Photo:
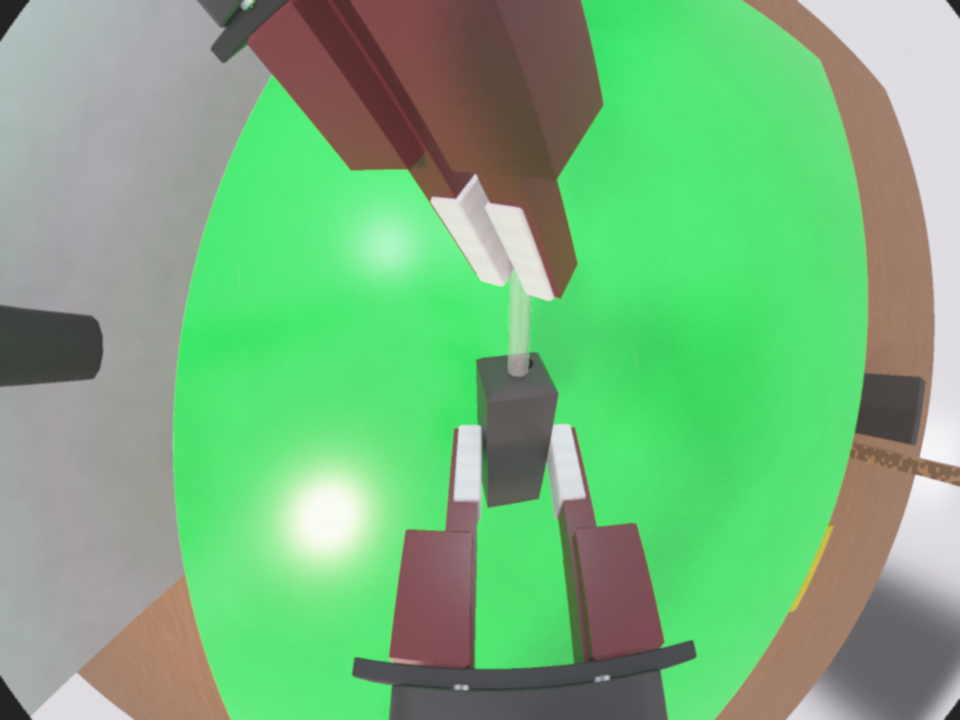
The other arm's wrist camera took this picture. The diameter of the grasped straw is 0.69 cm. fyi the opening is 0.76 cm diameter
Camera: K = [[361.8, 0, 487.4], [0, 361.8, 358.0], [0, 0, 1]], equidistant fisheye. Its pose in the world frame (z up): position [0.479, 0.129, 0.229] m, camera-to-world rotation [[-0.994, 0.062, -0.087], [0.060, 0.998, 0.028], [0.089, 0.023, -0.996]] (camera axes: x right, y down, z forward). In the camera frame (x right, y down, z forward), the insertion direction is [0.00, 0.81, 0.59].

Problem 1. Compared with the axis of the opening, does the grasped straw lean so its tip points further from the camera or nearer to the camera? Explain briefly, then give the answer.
Tip at (517, 370)
30 mm back along its center line: (520, 291)
If it were straight, that would be at (522, 289)
The difference has a component of 1.4 px nearer to the camera
At about 1.42 px/mm, that's 1.4 / 1.42 = 1.0 mm
Its rear end leans asin(1.0 / 30) = 2° that way, so its tip points further from the camera
So: Further
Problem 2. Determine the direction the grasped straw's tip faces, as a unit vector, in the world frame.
[-0.02, 0.81, -0.59]
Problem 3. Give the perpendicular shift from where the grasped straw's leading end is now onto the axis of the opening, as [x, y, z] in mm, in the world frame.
[-2.9, -3.0, -4.4]
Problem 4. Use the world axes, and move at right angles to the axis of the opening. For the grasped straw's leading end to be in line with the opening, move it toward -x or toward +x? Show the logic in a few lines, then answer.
Move to the right ≈ 1.6 mm, along [-0.98, 0.12, 0.18]
Move further from the camera ≈ 5.8 mm, along [-0.22, -0.55, -0.81]
x: 1.6 × -0.98 + 5.8 × -0.22 = -2.8 mm
So: -x
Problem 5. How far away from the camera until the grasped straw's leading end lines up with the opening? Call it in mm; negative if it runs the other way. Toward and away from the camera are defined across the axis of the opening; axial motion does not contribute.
5.8
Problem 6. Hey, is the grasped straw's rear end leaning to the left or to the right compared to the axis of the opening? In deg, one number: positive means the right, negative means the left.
-1
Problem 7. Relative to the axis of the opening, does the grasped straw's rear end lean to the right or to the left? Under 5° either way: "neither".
neither
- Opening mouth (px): (523, 363)
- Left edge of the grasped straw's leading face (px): (507, 369)
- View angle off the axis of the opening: 54°
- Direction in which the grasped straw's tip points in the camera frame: [0.02, 0.79, 0.61]
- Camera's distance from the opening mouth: 12.9 cm
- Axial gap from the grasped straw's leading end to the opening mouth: 1.2 mm
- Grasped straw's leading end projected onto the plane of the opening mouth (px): (517, 372)
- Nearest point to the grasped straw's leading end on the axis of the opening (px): (523, 360)
